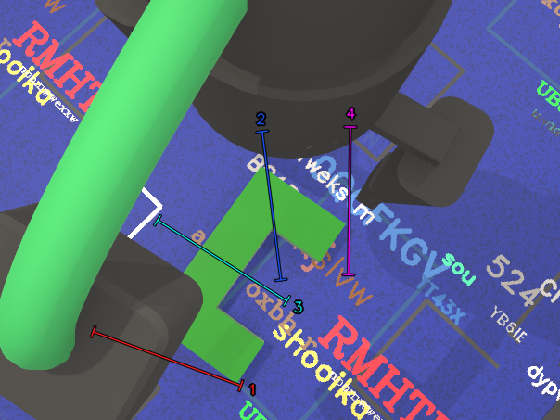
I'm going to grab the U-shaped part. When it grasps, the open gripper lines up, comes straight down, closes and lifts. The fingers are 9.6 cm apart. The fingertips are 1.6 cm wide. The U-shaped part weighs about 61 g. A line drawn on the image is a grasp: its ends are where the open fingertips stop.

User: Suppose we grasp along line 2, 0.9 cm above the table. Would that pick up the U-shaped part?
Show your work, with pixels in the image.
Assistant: Open fingertips: [262, 131] and [280, 279]
Way in: clear.
The fingers overlap it by 0.4 cm from their tips.
Width at the pads: 4.8 cm
Once gripped, the pads press on it about 20° from head-on.
Weight: about 61 g
Center of mass: [242, 265], 4.2 cm horizontally from the middle of where it's gripped
The pads can hold that.
Answer: Yes.
